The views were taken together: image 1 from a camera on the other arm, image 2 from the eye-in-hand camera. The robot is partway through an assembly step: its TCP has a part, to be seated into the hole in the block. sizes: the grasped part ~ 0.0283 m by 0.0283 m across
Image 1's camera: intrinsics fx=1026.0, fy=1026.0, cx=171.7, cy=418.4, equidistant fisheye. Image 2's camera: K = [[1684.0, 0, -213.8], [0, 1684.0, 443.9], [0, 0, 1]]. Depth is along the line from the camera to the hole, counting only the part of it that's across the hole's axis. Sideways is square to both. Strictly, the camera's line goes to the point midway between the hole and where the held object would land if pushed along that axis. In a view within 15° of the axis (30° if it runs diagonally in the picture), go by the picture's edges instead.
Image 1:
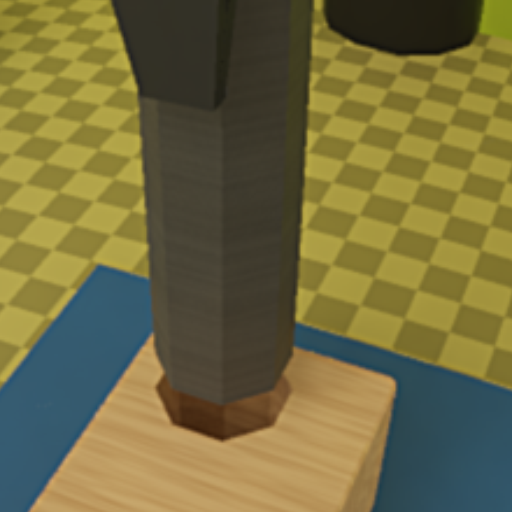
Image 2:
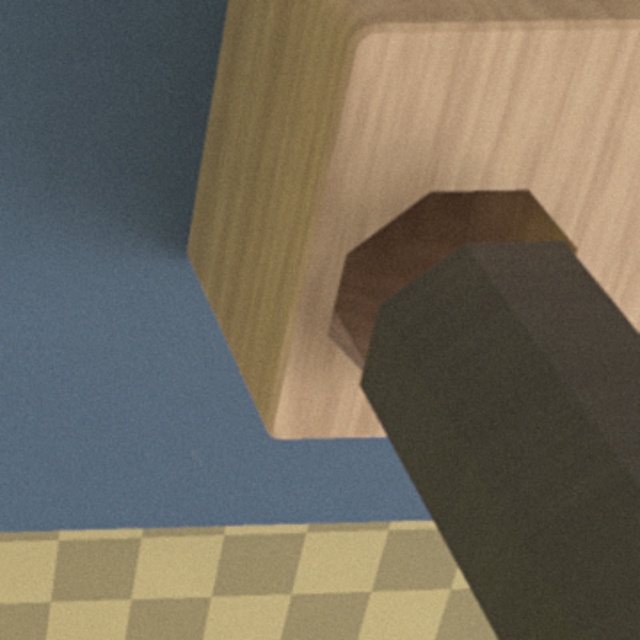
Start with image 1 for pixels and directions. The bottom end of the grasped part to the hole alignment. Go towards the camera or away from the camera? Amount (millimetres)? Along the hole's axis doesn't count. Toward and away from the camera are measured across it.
0 mm

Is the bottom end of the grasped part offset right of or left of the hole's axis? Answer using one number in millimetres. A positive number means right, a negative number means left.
0

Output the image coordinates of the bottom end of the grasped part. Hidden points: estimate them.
(223,353)

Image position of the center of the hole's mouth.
(223,388)

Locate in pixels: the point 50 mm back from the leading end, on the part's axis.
(223,166)

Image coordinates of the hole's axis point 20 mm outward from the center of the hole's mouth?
(223,325)

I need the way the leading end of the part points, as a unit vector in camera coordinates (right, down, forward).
[0.03, 0.66, 0.75]

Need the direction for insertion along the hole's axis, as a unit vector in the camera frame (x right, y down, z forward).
[0.03, 0.66, 0.75]

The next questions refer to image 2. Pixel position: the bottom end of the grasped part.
(483,342)

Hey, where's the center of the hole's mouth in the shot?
(450,293)

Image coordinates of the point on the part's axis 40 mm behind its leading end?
(629,560)

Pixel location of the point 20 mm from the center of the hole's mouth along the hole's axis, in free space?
(511,383)

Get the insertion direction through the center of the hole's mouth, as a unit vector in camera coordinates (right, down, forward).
[-0.04, -0.61, 0.79]

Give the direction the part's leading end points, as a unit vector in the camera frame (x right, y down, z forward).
[-0.04, -0.61, 0.79]

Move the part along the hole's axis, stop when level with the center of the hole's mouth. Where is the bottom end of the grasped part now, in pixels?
(450,293)

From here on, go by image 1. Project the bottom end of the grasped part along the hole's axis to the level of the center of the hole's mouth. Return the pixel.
(223,388)
